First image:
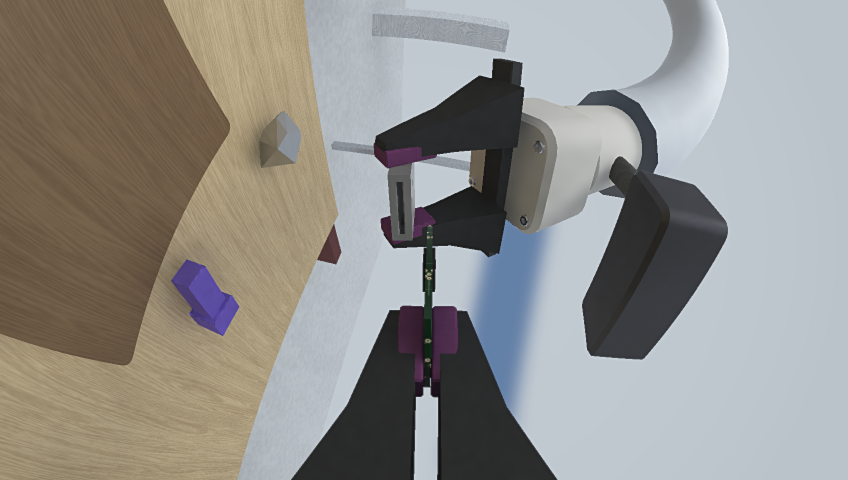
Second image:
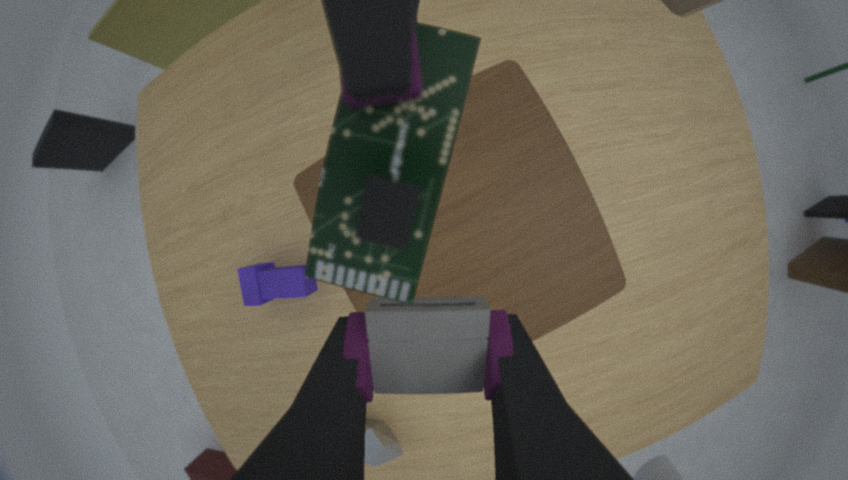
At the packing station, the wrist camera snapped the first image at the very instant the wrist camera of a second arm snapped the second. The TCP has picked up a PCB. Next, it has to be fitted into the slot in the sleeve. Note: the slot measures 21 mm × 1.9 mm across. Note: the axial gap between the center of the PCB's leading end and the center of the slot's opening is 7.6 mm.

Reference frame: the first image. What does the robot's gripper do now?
Swing the PCB's rear end 15° away from the camera, pivoting on its tip. Move the PCB 10.8 mm left and 12.0 mm towards the camera. Then push it straight in.
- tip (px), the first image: (429, 253)
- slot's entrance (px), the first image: (400, 209)
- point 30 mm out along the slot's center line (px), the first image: (392, 272)
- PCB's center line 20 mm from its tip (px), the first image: (429, 284)
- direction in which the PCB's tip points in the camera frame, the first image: [0.02, -0.40, 0.92]
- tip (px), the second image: (358, 289)
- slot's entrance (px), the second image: (427, 303)
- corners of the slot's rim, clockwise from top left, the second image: (380, 302), (474, 300), (475, 304), (379, 305)
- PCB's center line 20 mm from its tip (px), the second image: (380, 182)
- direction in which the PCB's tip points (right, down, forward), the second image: [-0.24, 0.94, 0.22]
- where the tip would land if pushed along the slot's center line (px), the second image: (361, 325)
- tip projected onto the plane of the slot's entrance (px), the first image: (429, 239)

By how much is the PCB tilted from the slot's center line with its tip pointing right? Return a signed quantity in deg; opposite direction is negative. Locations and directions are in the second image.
-15

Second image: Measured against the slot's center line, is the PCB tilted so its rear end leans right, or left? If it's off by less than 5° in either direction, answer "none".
right
